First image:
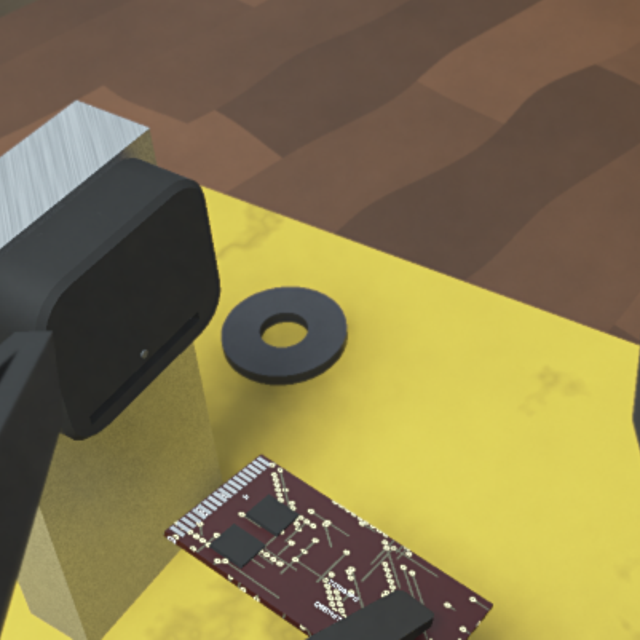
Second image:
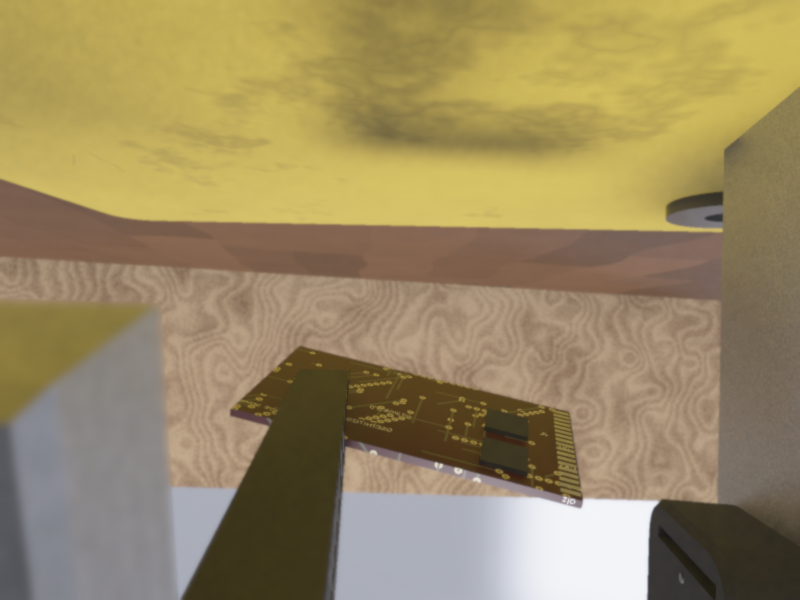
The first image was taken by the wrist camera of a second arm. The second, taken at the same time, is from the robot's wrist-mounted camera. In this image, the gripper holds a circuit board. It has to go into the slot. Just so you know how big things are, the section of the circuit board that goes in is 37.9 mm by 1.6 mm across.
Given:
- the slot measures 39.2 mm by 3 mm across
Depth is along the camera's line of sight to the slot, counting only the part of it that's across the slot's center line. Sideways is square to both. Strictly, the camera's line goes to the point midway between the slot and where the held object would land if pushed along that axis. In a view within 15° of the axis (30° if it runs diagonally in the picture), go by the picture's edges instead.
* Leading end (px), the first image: (214, 492)
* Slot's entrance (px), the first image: (146, 366)
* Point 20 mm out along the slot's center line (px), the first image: (213, 398)
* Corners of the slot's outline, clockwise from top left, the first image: (89, 416), (198, 311), (199, 319), (92, 425)
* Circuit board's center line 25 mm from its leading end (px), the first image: (300, 550)
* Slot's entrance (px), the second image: (682, 557)
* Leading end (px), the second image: (575, 453)
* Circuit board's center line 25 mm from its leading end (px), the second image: (455, 423)
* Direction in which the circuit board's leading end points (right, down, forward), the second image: [0.97, 0.22, -0.14]
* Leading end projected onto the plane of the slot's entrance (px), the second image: (699, 463)
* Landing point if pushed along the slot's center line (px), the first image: (136, 451)
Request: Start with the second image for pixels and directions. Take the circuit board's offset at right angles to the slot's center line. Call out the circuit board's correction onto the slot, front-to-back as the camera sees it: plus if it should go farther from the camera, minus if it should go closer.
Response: +14 mm
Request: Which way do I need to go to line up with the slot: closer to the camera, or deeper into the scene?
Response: Deeper into the scene.
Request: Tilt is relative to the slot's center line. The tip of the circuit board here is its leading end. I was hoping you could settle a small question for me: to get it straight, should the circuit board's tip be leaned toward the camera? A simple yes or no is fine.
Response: Yes
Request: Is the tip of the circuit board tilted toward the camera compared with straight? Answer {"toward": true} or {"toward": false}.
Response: {"toward": false}
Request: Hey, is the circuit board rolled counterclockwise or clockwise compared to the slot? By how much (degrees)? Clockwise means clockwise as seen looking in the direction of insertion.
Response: 19° clockwise
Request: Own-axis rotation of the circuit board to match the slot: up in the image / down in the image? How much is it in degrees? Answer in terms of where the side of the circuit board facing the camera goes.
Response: 19° up
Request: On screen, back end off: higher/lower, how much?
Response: Higher, 10°
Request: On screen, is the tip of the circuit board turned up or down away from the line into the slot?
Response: down
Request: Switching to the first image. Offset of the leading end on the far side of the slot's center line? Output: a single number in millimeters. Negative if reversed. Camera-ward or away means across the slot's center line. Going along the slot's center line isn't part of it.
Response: 13
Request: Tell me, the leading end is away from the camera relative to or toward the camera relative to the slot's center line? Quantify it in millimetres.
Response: 13 mm away
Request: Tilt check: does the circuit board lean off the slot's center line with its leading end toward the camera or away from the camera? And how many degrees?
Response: 8° toward
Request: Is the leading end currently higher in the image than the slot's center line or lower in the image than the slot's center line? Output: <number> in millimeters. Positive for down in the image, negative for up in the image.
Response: 19
